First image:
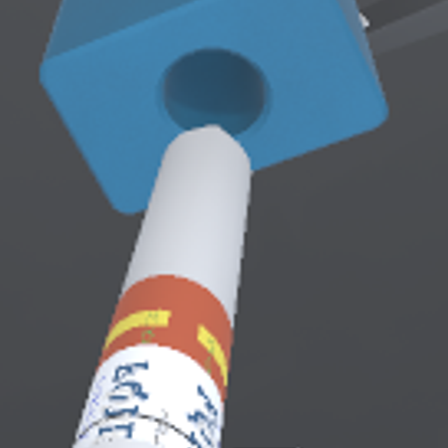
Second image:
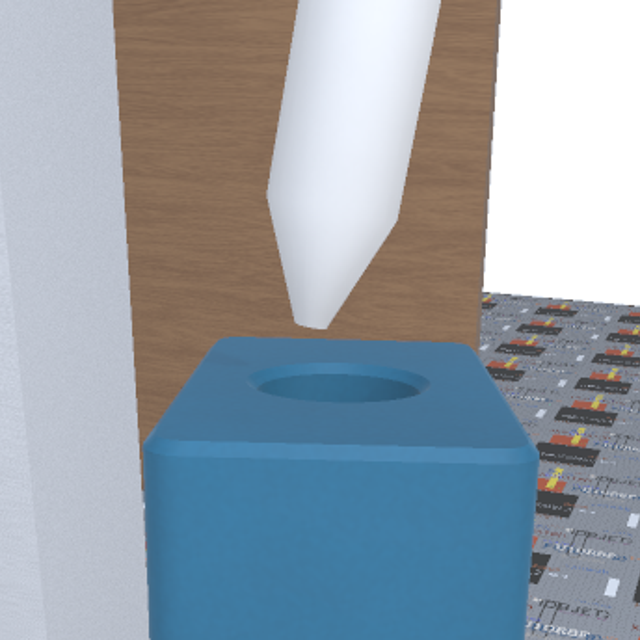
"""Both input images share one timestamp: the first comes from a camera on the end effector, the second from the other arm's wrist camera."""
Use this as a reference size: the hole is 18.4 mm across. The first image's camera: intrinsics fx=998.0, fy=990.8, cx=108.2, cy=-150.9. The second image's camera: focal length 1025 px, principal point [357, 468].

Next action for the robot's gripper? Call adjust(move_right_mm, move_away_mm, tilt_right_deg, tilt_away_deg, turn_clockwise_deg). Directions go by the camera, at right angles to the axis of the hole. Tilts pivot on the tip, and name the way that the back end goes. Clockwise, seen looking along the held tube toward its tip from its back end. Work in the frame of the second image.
adjust(3.3, -1.5, -9, -1, 0)
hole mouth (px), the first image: [213, 98]
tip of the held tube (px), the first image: [213, 134]
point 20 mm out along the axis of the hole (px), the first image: [213, 165]
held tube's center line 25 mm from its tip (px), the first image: [198, 208]
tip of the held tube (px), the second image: [310, 325]
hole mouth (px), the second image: [338, 381]
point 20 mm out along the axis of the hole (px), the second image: [343, 196]
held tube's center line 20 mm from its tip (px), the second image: [344, 140]
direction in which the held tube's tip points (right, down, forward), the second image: [-0.19, 0.95, 0.26]
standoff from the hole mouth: 5.9 mm
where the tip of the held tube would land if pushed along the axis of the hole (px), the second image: [309, 377]
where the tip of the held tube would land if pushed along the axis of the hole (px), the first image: [214, 116]
